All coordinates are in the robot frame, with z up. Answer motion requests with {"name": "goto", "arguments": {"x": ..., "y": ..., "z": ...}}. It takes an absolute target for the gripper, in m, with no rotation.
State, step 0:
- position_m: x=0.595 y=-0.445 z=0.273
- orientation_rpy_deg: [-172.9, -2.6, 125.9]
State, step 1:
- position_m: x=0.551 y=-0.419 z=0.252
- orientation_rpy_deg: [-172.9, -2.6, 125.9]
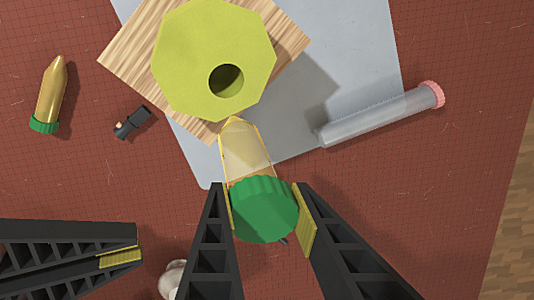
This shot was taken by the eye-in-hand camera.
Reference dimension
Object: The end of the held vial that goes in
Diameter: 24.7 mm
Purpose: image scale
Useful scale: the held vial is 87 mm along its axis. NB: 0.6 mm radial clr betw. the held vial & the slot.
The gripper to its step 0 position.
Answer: {"name": "goto", "arguments": {"x": 0.595, "y": -0.445, "z": 0.273}}
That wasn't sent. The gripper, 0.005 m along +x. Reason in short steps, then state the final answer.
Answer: Now at x=0.551 y=-0.419 z=0.252
Move by x=0.005 y=0.000 z=0.000
x: 0.551 + 0.005 = 0.556
y: -0.419 + 0.000 = -0.419
z: 0.252 + 0.000 = 0.252
=> {"name": "goto", "arguments": {"x": 0.556, "y": -0.419, "z": 0.252}}
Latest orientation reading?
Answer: [-172.9, -2.6, 125.9]
